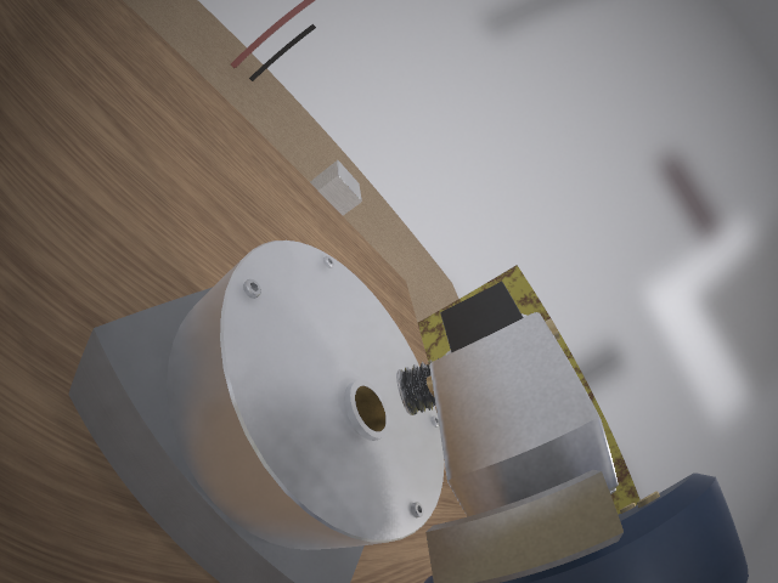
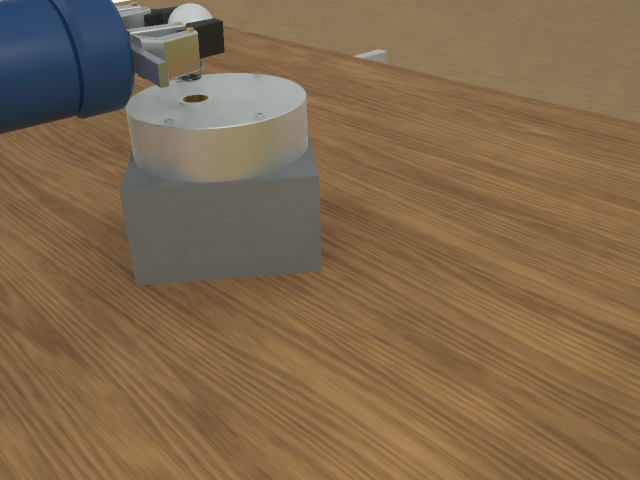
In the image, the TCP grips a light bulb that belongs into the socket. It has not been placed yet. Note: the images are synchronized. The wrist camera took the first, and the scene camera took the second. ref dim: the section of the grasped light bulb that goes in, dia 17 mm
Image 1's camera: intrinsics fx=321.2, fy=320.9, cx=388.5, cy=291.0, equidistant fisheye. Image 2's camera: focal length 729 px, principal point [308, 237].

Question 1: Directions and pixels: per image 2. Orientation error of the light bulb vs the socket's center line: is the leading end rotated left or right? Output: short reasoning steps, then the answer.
Leading end at [190, 76]
50 mm back along its center line: [191, 8]
If it were straight, that would be at [181, 2]
The difference has a component of 9.6 px right
At about 1.53 px/mm, that's 9.6 / 1.53 = 6.3 mm
Its rear end leans asin(6.3 / 50) = 7° that way, so its leading end points left
=> left

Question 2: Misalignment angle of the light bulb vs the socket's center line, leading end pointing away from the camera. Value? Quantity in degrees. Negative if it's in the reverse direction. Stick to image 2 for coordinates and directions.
14
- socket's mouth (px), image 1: [371, 408]
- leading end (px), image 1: [404, 392]
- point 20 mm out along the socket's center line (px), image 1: [418, 387]
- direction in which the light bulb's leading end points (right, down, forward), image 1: [-0.94, 0.32, 0.14]
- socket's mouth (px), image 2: [195, 98]
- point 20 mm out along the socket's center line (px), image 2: [192, 70]
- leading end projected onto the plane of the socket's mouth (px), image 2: [192, 98]
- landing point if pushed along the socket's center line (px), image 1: [367, 408]
